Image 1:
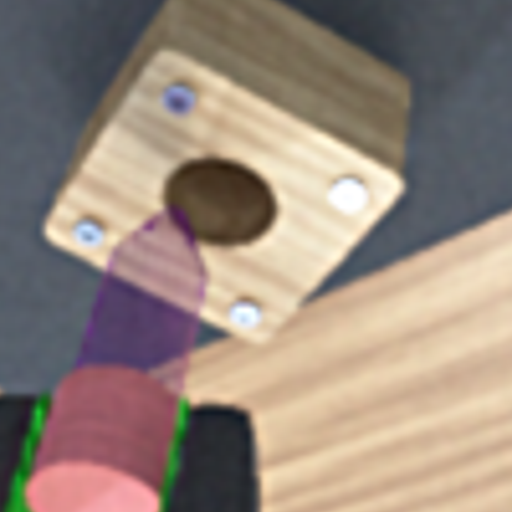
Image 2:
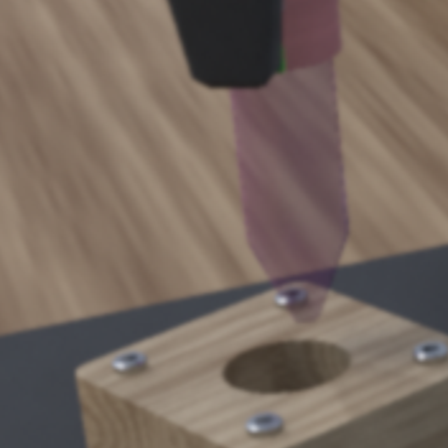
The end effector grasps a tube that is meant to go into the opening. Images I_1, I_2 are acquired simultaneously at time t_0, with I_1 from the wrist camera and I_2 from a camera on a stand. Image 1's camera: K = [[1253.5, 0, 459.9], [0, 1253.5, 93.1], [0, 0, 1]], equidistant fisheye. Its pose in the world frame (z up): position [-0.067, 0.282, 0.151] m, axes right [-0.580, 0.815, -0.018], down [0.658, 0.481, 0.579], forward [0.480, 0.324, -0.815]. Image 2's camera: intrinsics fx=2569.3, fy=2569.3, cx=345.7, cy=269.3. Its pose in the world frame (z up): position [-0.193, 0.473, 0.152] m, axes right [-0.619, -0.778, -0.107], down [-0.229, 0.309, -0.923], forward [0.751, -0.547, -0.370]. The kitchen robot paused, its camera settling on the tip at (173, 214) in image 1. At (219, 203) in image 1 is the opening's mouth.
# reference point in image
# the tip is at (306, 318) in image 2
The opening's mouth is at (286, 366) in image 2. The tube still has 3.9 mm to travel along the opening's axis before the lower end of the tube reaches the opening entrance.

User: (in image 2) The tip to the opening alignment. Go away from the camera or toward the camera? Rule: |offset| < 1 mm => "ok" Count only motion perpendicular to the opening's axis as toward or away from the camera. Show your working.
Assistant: Image 2: tip at (306, 318), opening at (286, 366)
Image 1: tip at (173, 214), opening at (219, 203)
Let g be the gap along the axis, d the offset away from image 2's camera, and s the offset to the right in image 2
s ≈ 3.0 mm
In image 2 it looks 5.4 mm out along the axis: 0.92 g + 0.4 d = 5.4
In image 1 it looks -5.3 mm across the axis (right is positive): -0.79 d - 0.61 s = -5.3
Solving: g = 4.0 mm, d = 4.4 mm
Final answer: toward

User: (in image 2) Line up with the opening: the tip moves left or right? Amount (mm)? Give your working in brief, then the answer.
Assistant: Tip at (306, 318), opening at (286, 366)
Gap along the axis ≈ 3.9 mm
Pushed straight in, it lands at (310, 348)
Its miss has a component of 25.4 px right
Scale that way ≈ 8.4 px/mm
Offset = 25.4 / 8.4 = 3.0 mm
Final answer: left, 3.0 mm
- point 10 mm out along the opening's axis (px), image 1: (206, 255)
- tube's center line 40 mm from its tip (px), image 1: (109, 457)
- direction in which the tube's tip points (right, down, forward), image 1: [0.00, -0.56, 0.83]
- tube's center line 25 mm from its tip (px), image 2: (286, 121)
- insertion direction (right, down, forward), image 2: [0.11, 0.92, 0.37]
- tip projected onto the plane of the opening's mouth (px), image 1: (179, 194)

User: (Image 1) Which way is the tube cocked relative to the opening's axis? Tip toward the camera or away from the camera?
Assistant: away

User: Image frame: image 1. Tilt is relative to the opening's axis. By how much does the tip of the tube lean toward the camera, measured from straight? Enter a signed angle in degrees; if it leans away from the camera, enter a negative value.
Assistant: -2°
